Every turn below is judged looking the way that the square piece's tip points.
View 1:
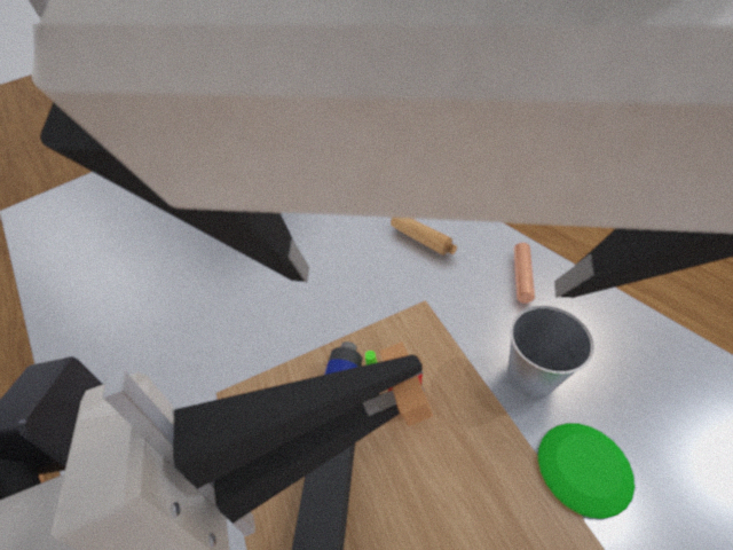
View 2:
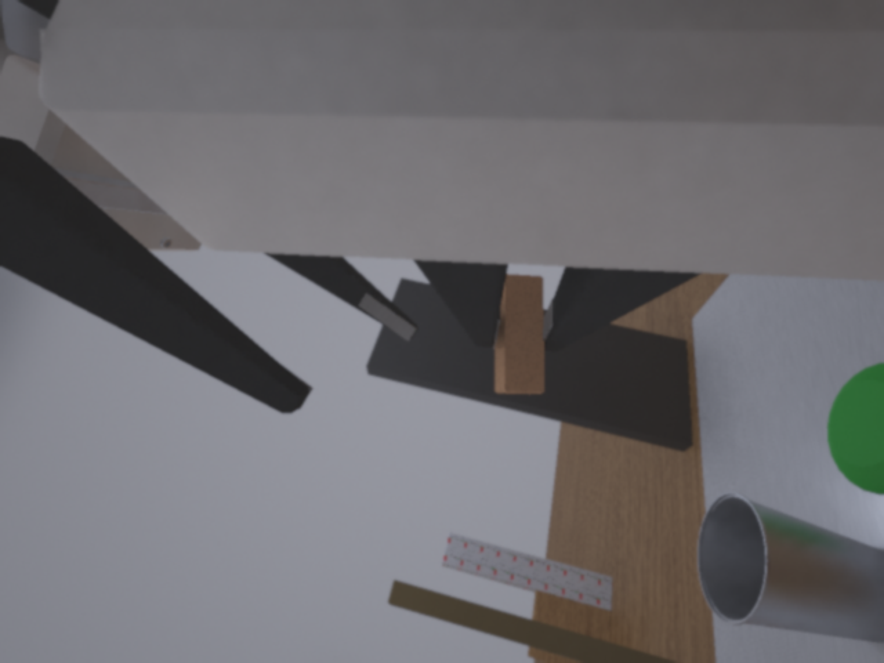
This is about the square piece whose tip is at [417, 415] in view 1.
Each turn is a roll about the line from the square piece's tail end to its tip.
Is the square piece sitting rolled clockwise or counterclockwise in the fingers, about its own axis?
Clockwise

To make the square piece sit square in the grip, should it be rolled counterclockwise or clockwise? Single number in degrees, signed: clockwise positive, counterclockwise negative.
-12
